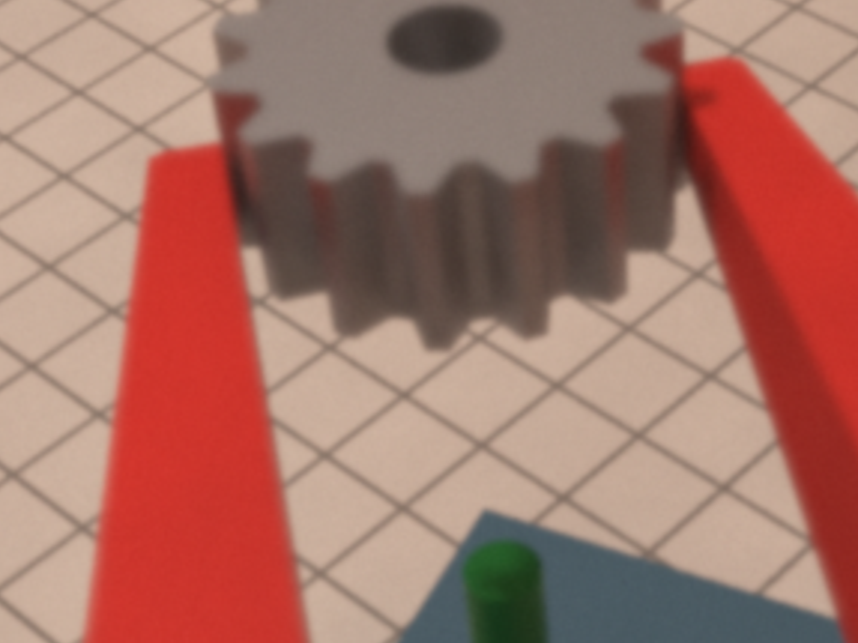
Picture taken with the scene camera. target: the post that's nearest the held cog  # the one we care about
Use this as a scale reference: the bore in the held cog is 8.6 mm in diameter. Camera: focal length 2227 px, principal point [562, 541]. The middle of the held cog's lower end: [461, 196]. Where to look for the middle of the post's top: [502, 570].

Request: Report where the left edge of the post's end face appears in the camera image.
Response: [462, 574]
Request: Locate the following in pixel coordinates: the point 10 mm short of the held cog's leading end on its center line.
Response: [450, 90]
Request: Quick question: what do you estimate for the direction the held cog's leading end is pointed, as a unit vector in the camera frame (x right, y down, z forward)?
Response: [0.05, 0.66, 0.75]
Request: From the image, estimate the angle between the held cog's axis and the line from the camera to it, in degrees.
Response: 51°
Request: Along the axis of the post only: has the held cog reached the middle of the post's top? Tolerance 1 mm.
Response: No
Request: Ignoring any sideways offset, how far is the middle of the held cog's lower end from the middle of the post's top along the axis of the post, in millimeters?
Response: 43.7 mm
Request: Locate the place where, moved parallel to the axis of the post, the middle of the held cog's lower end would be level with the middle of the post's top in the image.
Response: [500, 570]
